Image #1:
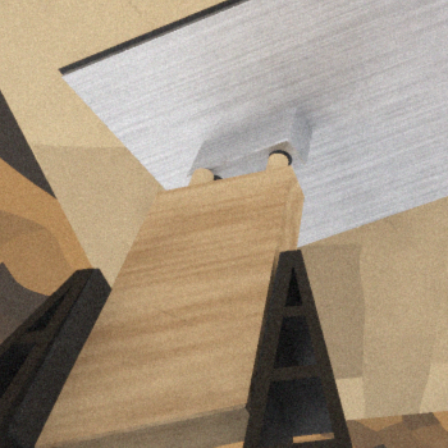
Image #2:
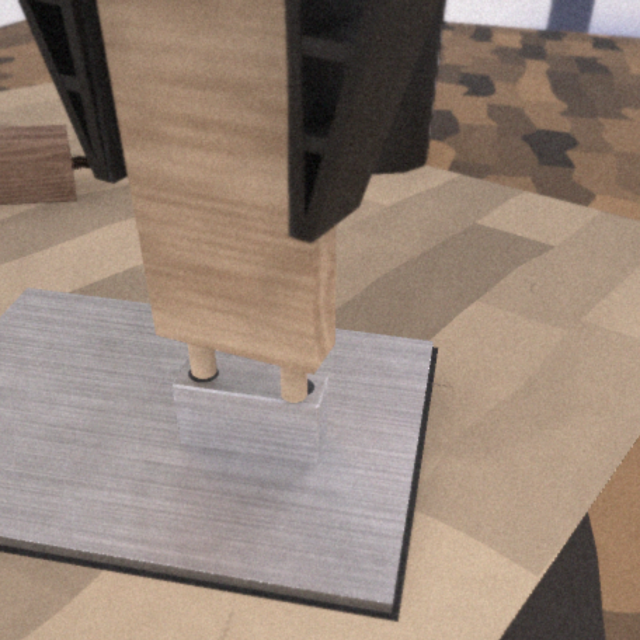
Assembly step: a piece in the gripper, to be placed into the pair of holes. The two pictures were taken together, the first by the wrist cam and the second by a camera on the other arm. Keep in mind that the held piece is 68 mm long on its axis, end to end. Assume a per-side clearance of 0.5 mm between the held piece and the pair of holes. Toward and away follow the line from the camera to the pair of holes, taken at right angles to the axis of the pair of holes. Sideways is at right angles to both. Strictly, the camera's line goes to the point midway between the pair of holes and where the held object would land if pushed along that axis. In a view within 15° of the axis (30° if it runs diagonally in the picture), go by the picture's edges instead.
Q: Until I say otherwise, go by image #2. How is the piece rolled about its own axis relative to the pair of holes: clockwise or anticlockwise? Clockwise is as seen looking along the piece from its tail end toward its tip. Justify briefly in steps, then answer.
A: Across its tip, its midline runs from (194, 370) to (306, 399)
Matched to the pair of holes, that would run from (189, 377) to (309, 392)
So it's rolled about 11° clockwise
=> clockwise
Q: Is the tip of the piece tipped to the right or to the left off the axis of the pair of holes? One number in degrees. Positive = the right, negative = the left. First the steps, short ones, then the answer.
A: Tip at (248, 384)
50 mm back along its center line: (226, 119)
If it were straight, that would be at (233, 121)
The difference has a component of 6.9 px to the left
At about 6.77 px/mm, that's 6.9 / 6.77 = 1.0 mm
Its tail end leans asin(1.0 / 50) = 1° that way, so its tip points to the right
=> 1
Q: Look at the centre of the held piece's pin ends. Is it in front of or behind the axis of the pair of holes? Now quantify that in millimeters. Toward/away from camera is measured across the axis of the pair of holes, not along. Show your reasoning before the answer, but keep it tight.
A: Image #2: tip at (248, 384), pair of holes at (251, 380)
Image #1: tip at (241, 167), pair of holes at (246, 171)
Let g be the gap along the axis, d the offset away from image #2's camera, and s the offset to the right in image #2
s ≈ -0.5 mm
In image #2 it looks -0.9 mm out along the axis: 0.79 g + 0.62 d = -0.9
In image #1 it looks -1.5 mm across the axis (right is positive): 0.89 d - 0.46 s = -1.5
Solving: g = 0.4 mm, d = -1.9 mm
=> 1.9 mm in front
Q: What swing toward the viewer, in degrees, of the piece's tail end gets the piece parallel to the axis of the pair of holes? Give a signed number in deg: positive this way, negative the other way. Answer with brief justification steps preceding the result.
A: If it were straight, the piece would be seen about 51° from end-on
It's seen about 52° from end-on
Its tail end leans 52 - 51 = 1° away from the viewer, so its tip points toward the viewer
=> 1
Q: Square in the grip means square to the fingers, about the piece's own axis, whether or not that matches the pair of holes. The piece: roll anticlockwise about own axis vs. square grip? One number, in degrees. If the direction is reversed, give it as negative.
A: 8
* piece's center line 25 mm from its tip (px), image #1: (219, 237)
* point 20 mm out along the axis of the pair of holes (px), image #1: (228, 226)
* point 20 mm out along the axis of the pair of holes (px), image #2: (246, 291)
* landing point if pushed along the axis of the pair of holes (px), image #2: (248, 386)
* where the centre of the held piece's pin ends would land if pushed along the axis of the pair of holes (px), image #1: (241, 166)
